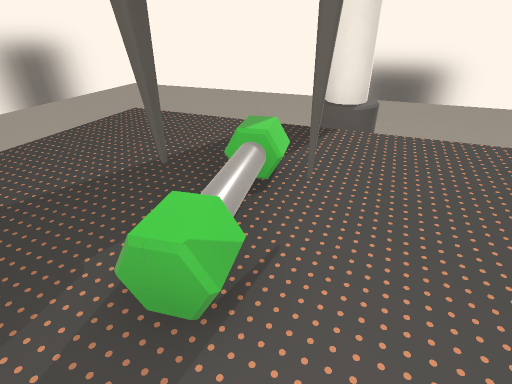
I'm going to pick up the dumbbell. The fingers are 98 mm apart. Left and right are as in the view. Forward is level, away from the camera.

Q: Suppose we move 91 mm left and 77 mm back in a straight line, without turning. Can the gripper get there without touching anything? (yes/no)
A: no
